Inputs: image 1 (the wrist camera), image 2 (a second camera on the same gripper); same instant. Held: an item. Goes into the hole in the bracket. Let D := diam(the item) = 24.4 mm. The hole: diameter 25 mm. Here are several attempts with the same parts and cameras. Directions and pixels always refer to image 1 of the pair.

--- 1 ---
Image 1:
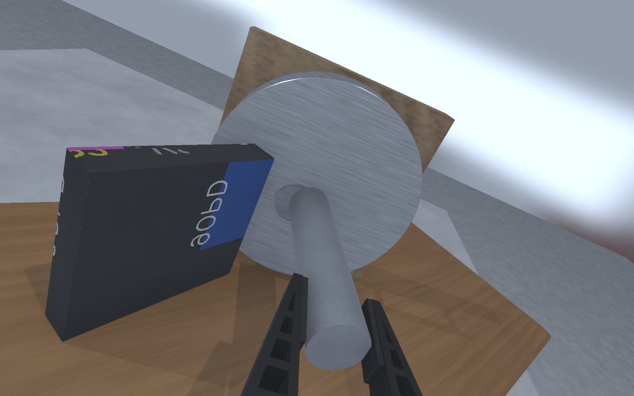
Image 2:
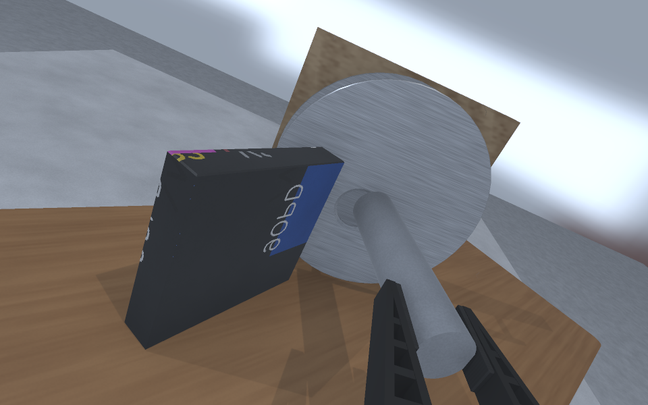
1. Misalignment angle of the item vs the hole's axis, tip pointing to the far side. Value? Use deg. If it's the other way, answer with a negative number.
-2.6
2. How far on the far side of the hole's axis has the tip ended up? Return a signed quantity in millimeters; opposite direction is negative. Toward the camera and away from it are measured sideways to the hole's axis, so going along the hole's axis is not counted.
-2.4
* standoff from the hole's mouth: 2.1 mm

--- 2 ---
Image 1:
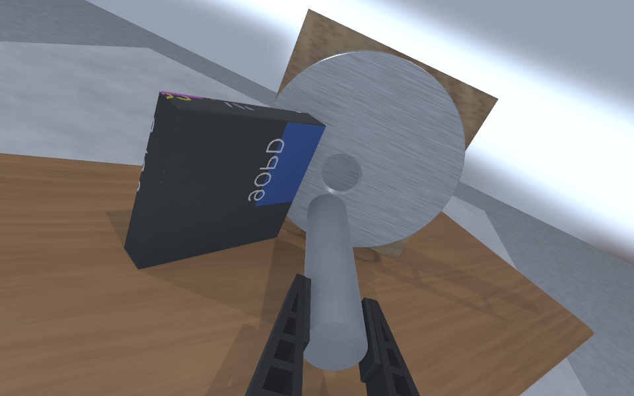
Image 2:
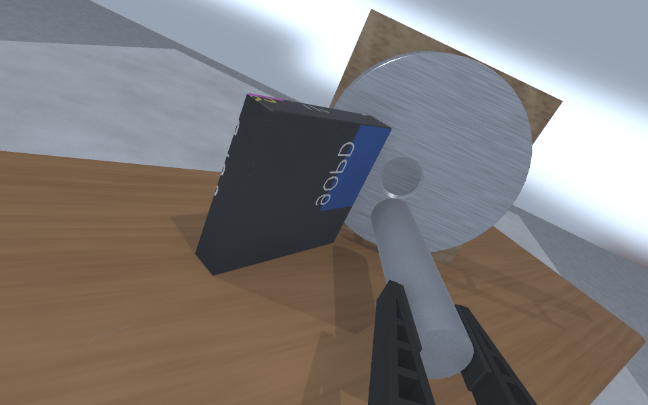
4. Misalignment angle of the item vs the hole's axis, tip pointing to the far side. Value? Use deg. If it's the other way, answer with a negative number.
-1.6
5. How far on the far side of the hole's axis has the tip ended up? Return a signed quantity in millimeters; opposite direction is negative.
16.3
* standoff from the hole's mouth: 24.6 mm

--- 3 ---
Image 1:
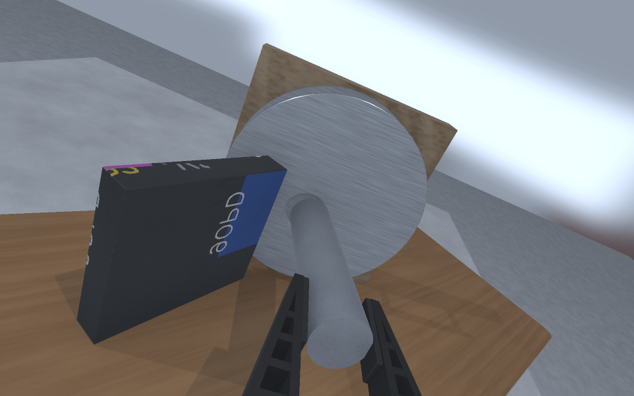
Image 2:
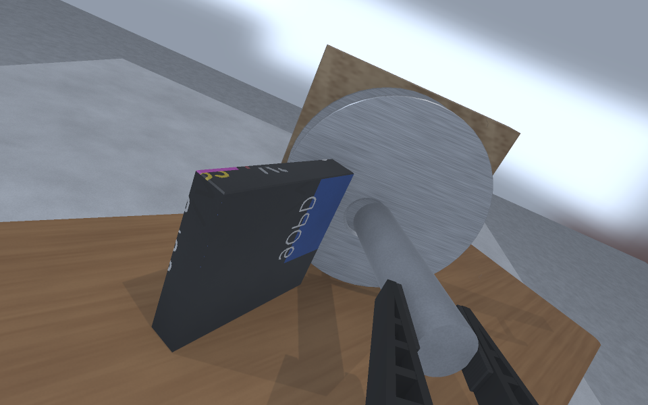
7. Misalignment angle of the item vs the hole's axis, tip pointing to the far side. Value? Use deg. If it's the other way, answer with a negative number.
2.9
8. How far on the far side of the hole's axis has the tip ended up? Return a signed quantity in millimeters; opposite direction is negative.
-3.6
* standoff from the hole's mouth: 10.1 mm

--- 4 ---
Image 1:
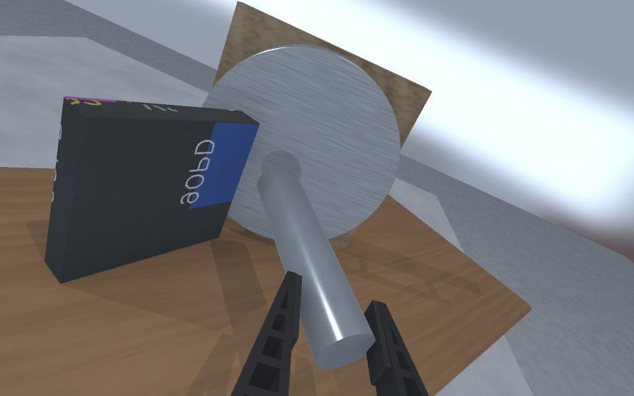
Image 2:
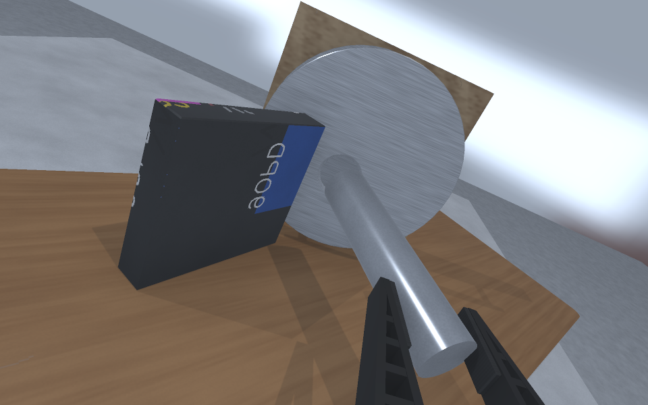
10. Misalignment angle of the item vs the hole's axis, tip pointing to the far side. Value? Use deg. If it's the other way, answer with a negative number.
-10.7
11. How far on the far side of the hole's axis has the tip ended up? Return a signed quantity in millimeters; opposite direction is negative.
-5.5
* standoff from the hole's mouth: 30.0 mm
